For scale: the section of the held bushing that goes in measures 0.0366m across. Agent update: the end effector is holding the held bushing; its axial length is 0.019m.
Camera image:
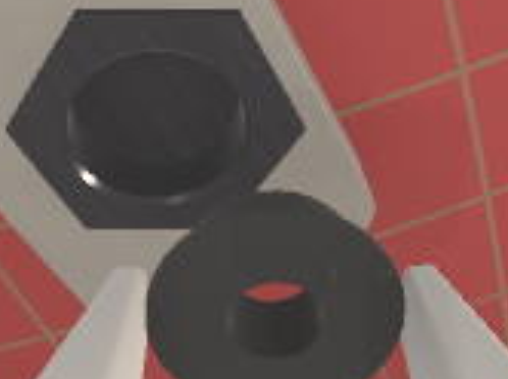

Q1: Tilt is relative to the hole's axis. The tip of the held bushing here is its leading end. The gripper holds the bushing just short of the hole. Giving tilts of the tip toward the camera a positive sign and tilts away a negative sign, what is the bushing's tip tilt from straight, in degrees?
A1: -11°

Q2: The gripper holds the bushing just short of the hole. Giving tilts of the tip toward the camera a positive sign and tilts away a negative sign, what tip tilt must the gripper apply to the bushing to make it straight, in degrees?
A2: +11°

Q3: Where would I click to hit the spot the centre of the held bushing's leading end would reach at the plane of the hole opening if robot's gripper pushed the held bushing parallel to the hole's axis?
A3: [253, 171]

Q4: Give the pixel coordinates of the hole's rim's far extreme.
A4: [168, 200]

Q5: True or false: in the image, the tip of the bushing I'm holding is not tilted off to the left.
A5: True

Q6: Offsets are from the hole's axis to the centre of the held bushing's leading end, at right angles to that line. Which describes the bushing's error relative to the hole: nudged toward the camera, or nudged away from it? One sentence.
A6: It's nudged away from the camera.

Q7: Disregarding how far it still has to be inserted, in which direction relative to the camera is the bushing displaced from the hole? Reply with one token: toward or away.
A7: away

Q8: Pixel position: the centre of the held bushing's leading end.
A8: [272, 266]

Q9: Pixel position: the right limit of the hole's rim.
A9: [245, 121]

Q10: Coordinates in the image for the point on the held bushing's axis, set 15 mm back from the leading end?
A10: [274, 309]

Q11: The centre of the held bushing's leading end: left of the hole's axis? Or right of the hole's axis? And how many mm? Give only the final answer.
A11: right, 21.2 mm

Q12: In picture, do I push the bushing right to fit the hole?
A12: No

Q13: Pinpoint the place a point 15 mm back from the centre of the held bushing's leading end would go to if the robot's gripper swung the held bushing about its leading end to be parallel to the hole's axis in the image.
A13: [283, 319]

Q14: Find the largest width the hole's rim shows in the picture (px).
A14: 179 px

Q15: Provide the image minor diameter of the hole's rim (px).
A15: 146 px

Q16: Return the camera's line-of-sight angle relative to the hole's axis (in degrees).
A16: 35 deg
